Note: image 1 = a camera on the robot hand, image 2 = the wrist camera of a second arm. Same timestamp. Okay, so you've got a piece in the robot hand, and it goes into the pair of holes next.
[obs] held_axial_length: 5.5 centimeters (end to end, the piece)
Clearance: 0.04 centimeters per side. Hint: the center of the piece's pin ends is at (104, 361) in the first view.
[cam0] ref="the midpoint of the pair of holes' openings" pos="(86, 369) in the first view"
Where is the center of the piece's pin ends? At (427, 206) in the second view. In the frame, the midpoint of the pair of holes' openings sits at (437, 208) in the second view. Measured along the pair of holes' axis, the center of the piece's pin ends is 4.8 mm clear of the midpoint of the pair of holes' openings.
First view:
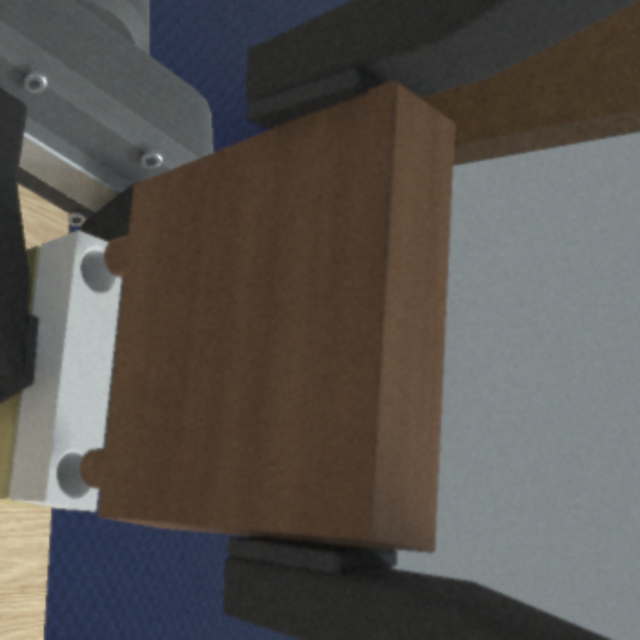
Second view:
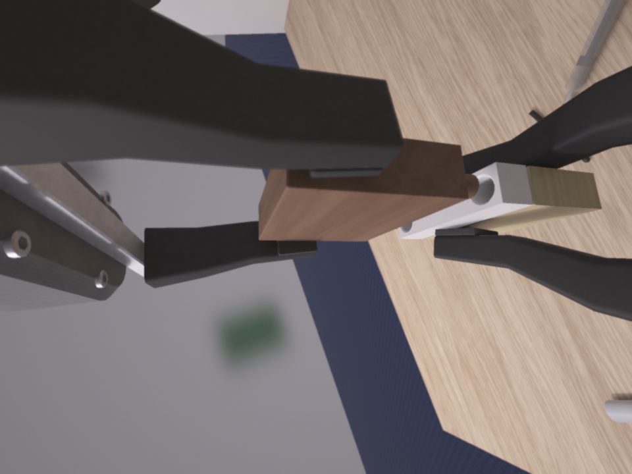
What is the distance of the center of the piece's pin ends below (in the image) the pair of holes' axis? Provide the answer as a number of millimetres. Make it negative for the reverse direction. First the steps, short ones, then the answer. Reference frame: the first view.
Leading end at (104, 361), pair of holes at (86, 369)
Gap along the axis ≈ 4.8 mm
Pushed straight in, it lands at (86, 364)
Its miss has a component of 5.4 px up in the image
Scale that way ≈ 5.46 px/mm
Offset = 5.4 / 5.46 = 1.0 mm
Answer: -1.0
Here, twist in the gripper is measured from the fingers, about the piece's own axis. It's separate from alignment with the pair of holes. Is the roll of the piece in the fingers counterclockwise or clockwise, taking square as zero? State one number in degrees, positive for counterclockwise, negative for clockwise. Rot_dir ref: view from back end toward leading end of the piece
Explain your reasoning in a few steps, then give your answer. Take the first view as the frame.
Across its leading end, its midline runs from (90, 487) to (118, 241)
Square in the fingers, that would run from (102, 489) to (106, 237)
So it's rolled about 7° clockwise
Answer: -7
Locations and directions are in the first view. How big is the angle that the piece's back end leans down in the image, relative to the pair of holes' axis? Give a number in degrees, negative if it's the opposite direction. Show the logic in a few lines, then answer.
Leading end at (104, 361)
50 mm back along its center line: (378, 320)
If it were straight, that would be at (378, 319)
The difference has a component of 0.3 px down in the image
At about 7.95 px/mm, that's 0.3 / 7.95 = 0.0 mm
Its back end leans asin(0.0 / 50) = 0° that way
Answer: 0
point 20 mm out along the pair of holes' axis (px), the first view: (169, 357)
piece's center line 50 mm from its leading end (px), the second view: (283, 199)
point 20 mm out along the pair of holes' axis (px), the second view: (386, 206)
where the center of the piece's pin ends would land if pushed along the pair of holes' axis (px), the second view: (439, 207)
